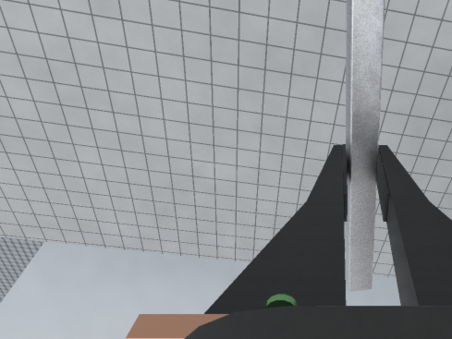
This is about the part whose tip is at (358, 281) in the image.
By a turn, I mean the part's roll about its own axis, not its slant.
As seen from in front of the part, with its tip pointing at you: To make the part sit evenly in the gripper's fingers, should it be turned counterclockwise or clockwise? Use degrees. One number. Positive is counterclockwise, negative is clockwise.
9
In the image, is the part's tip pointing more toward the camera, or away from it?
away
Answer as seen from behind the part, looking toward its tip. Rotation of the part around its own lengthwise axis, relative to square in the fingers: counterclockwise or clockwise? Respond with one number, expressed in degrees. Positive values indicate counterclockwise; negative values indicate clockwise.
9
